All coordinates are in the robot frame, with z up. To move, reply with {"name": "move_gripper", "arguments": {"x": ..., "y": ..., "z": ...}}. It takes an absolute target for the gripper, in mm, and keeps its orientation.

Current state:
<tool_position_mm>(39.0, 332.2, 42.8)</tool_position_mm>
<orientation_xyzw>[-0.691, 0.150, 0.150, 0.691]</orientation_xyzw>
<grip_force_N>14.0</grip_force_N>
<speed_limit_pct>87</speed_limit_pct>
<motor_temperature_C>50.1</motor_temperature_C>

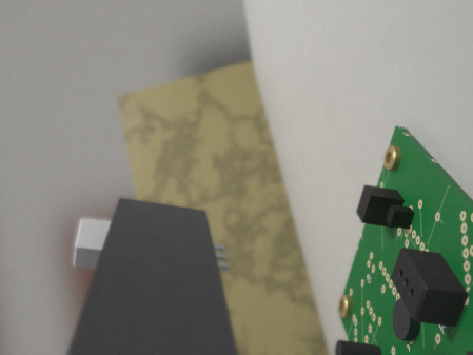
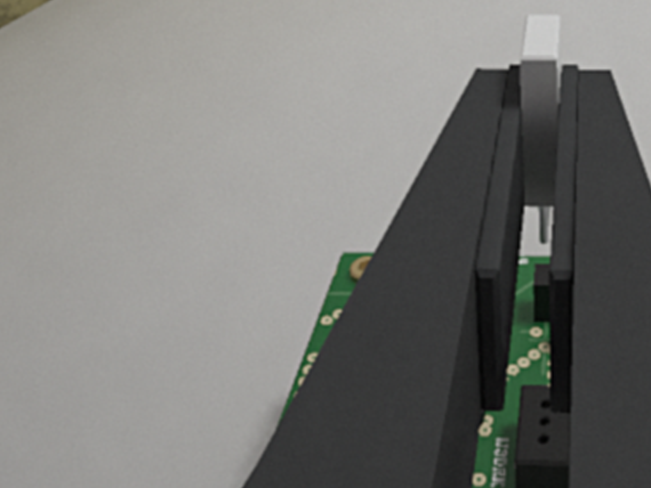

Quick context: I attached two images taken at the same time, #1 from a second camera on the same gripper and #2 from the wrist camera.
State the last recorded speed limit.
87%
